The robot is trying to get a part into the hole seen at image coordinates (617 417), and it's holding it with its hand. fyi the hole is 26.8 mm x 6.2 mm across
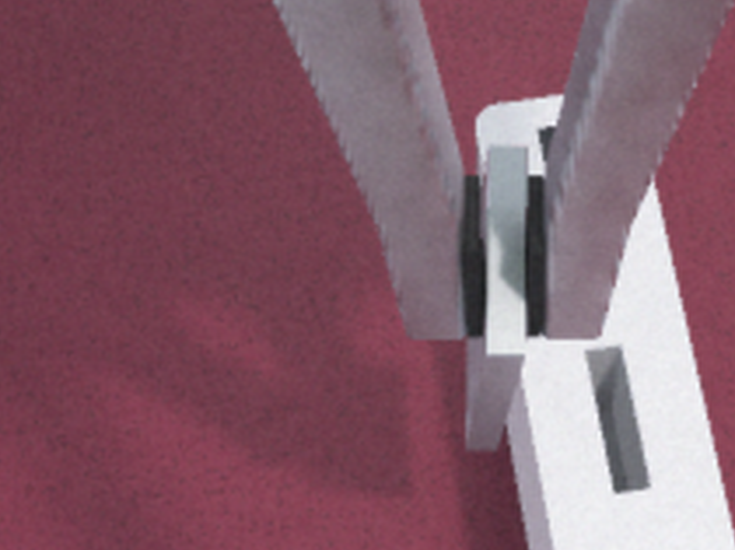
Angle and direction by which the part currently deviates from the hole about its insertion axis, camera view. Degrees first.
9° clockwise

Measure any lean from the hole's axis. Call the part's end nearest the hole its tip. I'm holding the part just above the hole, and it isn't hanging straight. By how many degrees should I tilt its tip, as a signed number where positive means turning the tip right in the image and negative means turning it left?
5°

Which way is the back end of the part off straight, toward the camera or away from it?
Toward the camera, by 17°.

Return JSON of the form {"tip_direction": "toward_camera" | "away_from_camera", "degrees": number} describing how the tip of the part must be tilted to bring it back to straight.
{"tip_direction": "toward_camera", "degrees": 17}

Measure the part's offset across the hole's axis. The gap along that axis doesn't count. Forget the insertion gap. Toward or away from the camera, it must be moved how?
Toward the camera

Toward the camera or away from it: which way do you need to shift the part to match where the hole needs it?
Toward

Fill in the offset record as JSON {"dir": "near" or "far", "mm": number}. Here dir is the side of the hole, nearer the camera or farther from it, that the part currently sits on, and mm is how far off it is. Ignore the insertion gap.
{"dir": "far", "mm": 1.8}

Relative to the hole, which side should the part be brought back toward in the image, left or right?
Right

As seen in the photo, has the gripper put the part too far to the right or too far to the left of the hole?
It has put it too far to the left.
